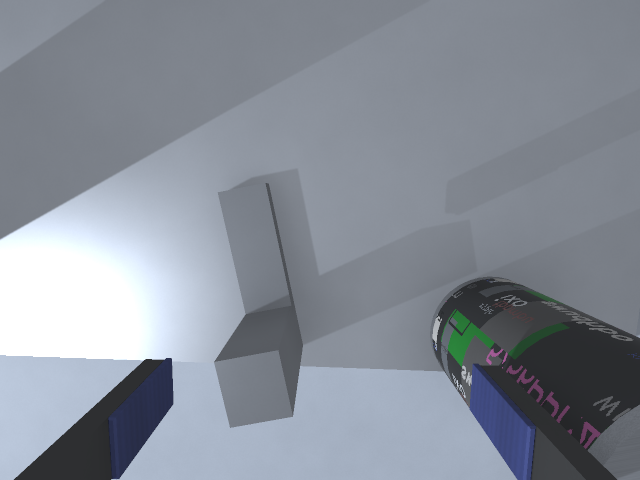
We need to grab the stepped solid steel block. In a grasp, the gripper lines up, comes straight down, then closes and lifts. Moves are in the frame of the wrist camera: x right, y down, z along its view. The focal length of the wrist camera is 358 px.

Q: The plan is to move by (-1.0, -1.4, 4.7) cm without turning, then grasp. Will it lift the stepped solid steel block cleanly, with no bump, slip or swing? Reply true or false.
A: false

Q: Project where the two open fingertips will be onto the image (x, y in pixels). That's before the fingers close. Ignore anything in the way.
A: (192, 310) and (405, 313)

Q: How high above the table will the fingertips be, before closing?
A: 3.9 cm

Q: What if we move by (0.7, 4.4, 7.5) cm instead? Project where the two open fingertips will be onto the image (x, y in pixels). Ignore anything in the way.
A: (243, 407) and (425, 411)

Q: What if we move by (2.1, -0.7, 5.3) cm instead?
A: (261, 323) and (467, 327)
